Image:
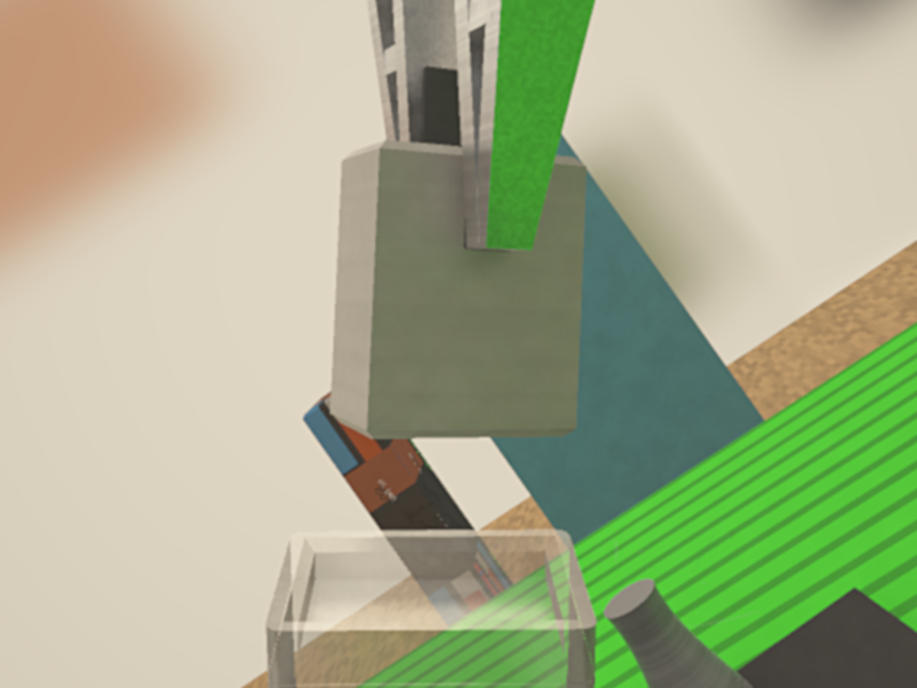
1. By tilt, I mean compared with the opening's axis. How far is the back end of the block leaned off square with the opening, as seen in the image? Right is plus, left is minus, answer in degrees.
3°

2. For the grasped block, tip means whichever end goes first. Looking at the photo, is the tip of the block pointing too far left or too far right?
It's pointing too far left.

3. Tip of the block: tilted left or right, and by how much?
Left by 3°

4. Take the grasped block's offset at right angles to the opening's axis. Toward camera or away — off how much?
3 mm away from the camera.

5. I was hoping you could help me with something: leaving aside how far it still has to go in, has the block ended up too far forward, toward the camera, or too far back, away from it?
back

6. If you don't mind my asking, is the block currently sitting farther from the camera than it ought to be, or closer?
farther

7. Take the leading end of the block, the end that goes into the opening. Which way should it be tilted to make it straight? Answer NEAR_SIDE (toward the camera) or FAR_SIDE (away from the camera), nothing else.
FAR_SIDE

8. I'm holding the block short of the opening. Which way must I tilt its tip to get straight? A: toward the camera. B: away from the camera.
B

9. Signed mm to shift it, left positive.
2 mm

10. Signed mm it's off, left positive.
-2 mm

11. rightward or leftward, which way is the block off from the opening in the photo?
rightward
